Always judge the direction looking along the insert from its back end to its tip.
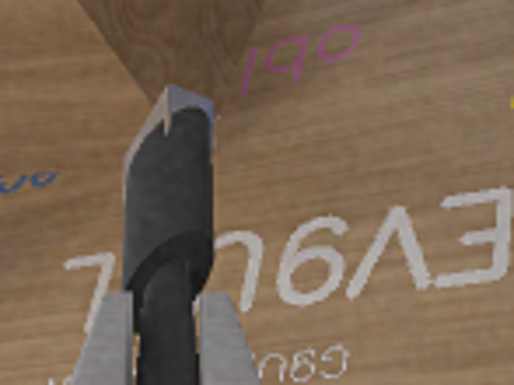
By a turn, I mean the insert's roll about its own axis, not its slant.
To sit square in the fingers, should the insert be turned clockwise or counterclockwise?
counterclockwise
